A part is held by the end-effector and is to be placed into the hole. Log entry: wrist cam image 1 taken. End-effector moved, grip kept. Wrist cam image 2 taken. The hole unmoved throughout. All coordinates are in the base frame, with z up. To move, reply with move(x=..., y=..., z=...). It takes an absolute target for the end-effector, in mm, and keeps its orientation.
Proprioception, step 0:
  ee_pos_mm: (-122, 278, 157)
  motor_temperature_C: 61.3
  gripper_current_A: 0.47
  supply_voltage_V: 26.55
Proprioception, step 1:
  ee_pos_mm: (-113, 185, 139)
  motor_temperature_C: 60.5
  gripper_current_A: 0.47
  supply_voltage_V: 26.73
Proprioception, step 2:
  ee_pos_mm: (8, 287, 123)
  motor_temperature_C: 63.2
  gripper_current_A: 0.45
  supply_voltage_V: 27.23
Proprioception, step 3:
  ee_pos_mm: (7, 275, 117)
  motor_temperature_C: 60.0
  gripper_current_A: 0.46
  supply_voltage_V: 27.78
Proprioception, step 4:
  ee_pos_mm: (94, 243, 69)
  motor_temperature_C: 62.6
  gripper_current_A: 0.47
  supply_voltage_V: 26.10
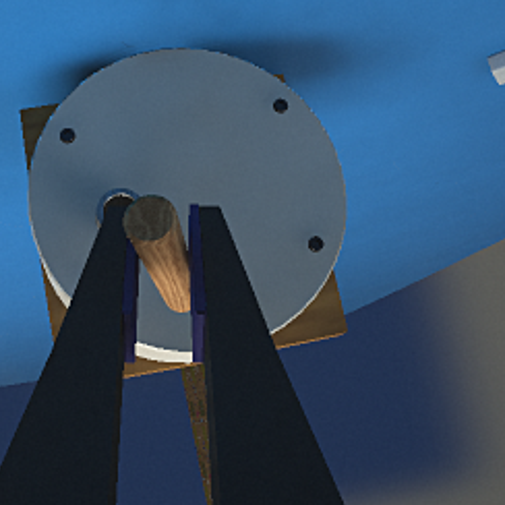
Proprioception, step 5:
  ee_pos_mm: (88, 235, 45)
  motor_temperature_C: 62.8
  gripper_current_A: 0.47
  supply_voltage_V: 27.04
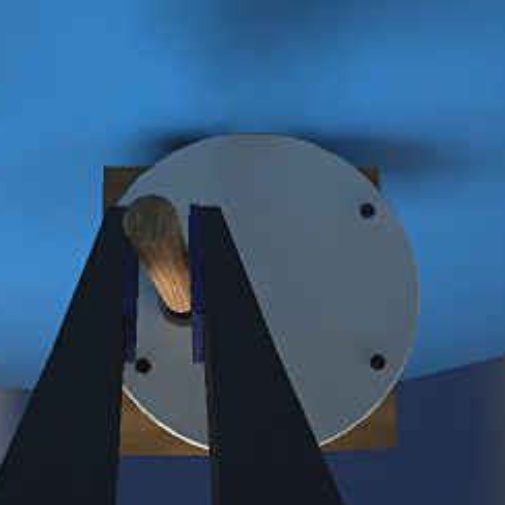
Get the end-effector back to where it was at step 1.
move(x=-113, y=185, z=139)
